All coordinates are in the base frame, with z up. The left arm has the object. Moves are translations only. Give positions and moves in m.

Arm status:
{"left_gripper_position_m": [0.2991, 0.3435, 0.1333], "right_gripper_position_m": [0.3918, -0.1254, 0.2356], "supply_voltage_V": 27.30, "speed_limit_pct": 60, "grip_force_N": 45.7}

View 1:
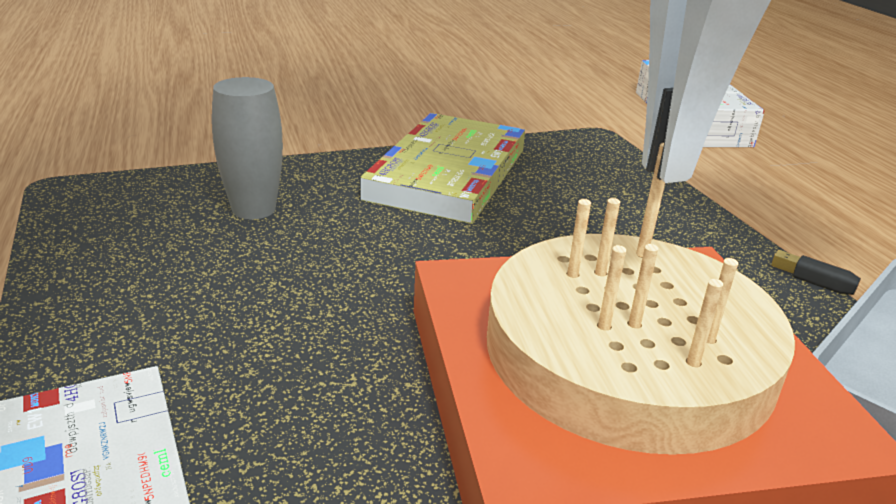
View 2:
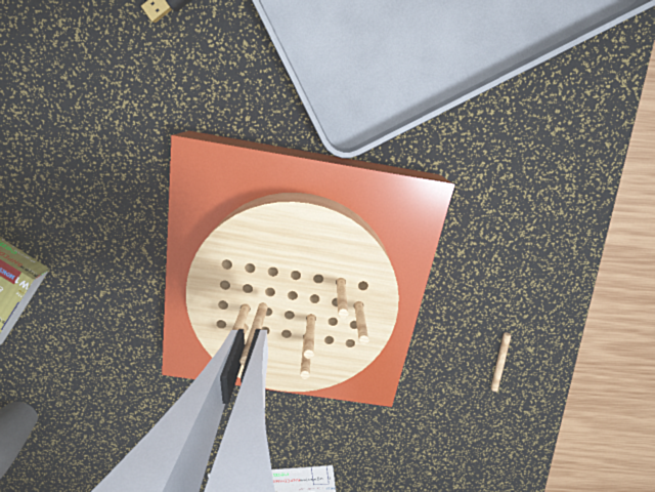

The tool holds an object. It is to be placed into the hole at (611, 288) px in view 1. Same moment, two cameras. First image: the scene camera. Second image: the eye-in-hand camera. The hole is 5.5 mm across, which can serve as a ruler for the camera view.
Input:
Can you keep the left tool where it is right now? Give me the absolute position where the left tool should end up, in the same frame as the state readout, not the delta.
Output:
[0.2991, 0.3435, 0.1333]
